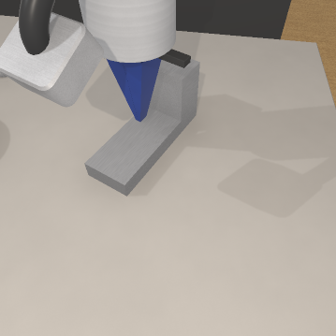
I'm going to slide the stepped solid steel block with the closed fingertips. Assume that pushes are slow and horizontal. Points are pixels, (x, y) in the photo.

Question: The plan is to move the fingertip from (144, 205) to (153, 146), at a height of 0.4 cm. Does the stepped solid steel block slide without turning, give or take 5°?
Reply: No.
